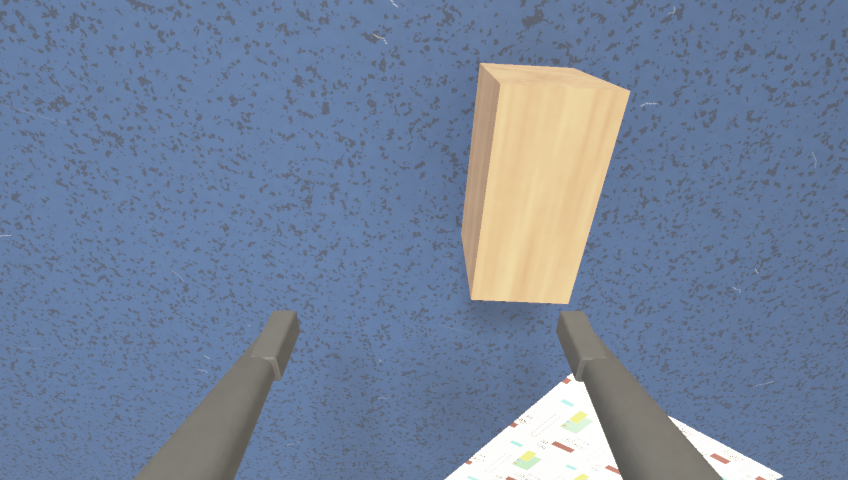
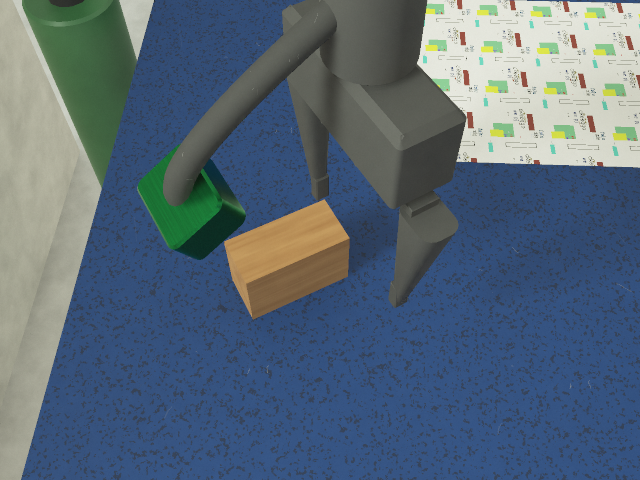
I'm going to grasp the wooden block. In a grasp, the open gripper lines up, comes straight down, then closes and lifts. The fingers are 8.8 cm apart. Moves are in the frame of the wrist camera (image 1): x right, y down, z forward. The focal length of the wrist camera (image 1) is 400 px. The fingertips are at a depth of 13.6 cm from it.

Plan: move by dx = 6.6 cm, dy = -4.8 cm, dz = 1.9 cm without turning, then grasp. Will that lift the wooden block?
No.

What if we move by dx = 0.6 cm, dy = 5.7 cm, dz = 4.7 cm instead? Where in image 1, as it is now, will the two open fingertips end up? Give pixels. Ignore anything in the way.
(343, 425) and (535, 426)

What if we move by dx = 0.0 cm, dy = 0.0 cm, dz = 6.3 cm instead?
(338, 295) and (515, 295)

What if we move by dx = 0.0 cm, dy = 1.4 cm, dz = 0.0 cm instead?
(298, 363) and (557, 363)

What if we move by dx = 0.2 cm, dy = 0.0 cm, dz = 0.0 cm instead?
(306, 321) and (564, 321)

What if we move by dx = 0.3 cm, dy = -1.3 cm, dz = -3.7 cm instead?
(262, 301) and (618, 301)

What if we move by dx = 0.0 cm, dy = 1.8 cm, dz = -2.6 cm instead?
(269, 407) and (589, 408)

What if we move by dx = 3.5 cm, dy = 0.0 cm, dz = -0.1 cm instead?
(400, 321) and (661, 322)

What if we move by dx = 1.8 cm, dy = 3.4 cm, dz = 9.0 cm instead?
(379, 350) and (535, 350)
